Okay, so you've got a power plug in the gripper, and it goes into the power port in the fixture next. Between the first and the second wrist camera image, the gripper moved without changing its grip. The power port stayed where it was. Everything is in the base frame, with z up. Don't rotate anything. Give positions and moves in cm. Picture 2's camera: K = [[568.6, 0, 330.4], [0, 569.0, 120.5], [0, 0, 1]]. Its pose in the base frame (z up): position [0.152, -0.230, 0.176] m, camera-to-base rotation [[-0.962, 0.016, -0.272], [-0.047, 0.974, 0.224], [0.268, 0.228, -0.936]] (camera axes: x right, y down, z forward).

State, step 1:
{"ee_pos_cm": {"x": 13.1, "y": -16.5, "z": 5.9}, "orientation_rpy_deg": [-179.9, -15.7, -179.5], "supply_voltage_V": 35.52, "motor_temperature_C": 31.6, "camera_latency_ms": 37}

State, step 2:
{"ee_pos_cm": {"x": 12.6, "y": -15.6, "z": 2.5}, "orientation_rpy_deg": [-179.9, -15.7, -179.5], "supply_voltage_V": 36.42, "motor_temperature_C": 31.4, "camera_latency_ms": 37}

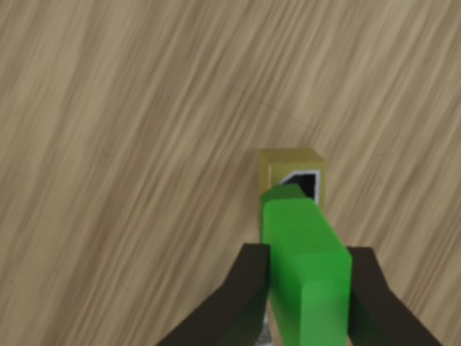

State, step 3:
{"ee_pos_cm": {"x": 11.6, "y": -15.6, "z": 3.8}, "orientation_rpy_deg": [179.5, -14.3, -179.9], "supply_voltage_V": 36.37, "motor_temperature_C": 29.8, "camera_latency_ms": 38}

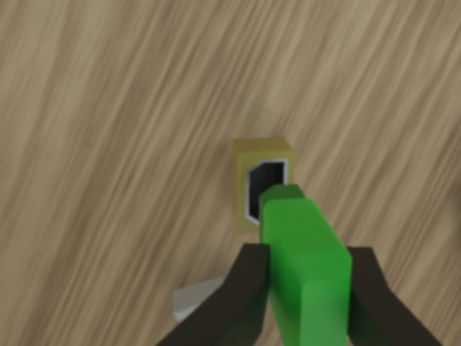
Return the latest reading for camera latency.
38 ms
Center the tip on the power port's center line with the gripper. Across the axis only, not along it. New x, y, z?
{"x": 11.6, "y": -15.6, "z": 3.8}
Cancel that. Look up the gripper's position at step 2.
{"x": 12.6, "y": -15.6, "z": 2.5}
